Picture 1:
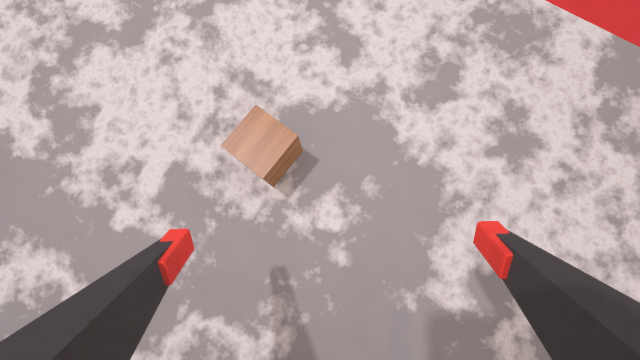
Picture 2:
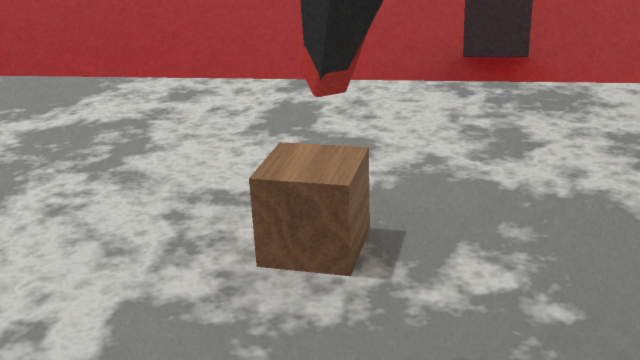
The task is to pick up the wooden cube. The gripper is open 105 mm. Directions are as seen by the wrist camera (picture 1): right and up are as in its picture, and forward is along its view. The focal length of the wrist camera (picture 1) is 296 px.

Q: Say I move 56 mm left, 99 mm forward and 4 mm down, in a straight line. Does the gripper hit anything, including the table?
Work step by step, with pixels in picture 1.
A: Path of the gripper's tip: (331, 235) to (246, 215)
Height above the table: 73 mm to -23 mm
After 84 mm, a finger hits the table at (355, 222).
Answer: Yes.

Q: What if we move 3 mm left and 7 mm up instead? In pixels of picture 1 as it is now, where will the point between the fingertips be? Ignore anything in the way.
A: (323, 215)

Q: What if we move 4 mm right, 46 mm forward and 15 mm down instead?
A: (334, 248)
